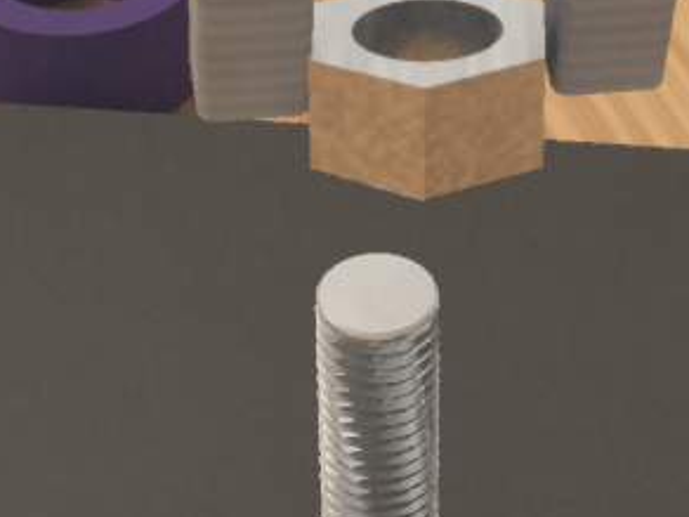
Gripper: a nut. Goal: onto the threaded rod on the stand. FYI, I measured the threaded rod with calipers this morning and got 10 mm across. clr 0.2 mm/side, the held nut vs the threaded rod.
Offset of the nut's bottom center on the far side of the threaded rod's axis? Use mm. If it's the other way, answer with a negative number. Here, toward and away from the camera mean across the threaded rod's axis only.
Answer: -8
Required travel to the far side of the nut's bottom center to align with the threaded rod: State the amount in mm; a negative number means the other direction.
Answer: 8
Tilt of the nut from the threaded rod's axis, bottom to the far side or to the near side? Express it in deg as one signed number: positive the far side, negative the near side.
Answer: -13.5
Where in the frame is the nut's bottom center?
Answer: [427, 141]
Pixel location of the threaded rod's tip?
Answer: [377, 292]
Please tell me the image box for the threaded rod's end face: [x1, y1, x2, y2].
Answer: [315, 251, 438, 335]
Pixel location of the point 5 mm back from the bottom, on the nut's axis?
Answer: [427, 76]
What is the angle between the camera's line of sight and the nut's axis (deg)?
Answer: 63.6
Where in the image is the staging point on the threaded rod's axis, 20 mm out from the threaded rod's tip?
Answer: [374, 89]
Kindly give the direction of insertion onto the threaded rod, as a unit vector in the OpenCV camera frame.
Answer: [0.05, 0.65, 0.76]
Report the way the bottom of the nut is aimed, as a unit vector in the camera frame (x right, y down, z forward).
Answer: [0.04, 0.81, 0.58]
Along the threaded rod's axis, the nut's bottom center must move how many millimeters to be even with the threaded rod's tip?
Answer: 21 mm
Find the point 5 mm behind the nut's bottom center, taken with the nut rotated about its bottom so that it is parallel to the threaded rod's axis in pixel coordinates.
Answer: [428, 85]
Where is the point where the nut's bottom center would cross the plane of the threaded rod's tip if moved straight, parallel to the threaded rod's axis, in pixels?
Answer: [426, 360]
